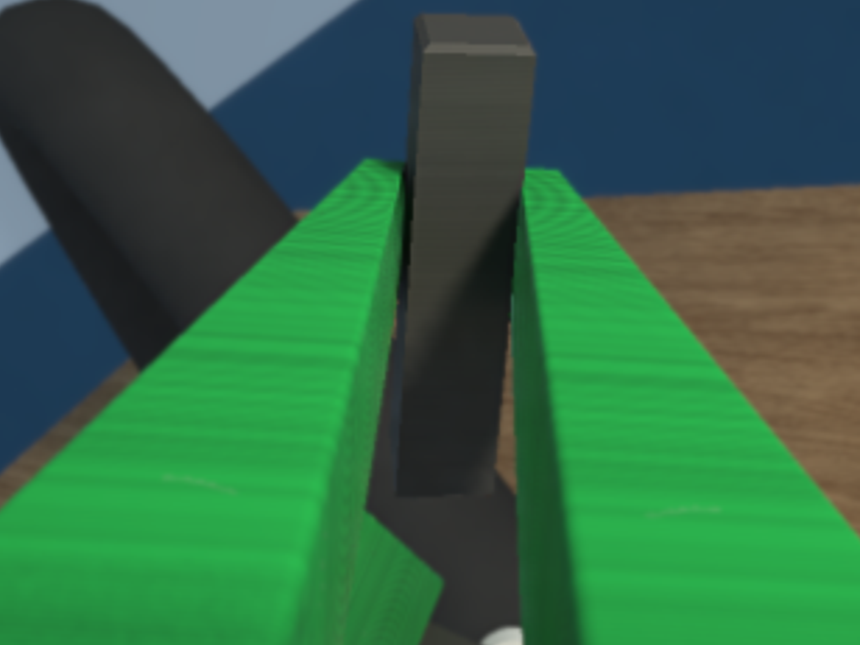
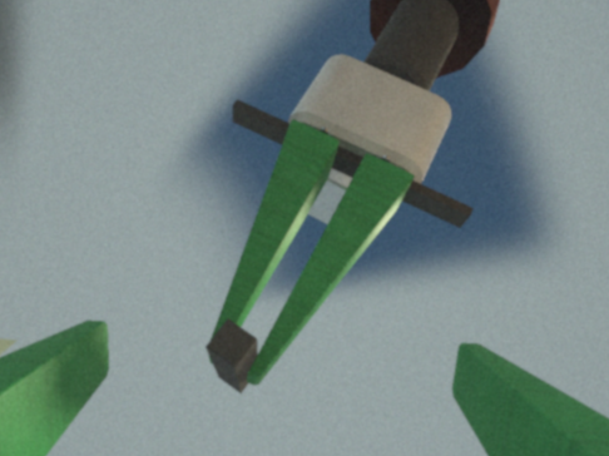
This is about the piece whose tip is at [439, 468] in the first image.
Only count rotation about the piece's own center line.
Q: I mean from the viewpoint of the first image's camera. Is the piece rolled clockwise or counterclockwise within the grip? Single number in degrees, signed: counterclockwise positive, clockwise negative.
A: 8
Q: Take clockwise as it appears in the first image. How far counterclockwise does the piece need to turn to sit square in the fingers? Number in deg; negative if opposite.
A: -8
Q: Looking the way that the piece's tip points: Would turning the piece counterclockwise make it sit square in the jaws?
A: No
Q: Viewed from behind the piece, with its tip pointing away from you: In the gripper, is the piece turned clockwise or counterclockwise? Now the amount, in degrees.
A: 8 degrees counterclockwise
